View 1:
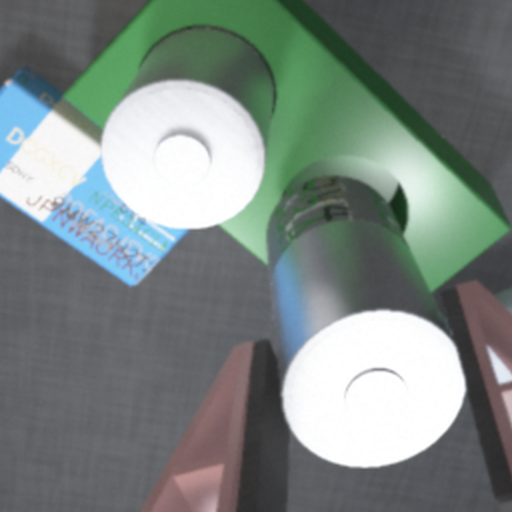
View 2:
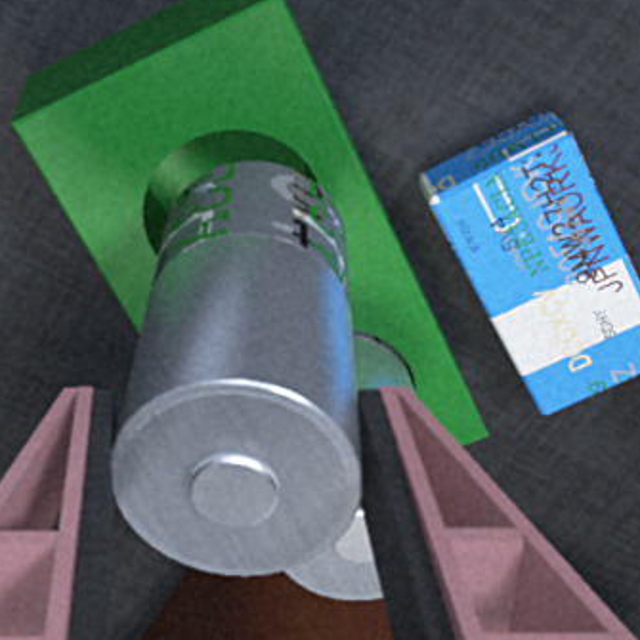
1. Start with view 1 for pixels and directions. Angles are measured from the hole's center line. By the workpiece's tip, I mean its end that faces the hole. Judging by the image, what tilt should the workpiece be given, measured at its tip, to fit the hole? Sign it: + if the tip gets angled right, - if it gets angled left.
6°
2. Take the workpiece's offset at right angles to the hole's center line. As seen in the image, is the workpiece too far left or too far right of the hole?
Too far left
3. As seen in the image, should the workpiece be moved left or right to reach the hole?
Right
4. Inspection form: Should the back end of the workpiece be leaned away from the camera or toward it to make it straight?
The back end should be leaned 4° away from the camera.
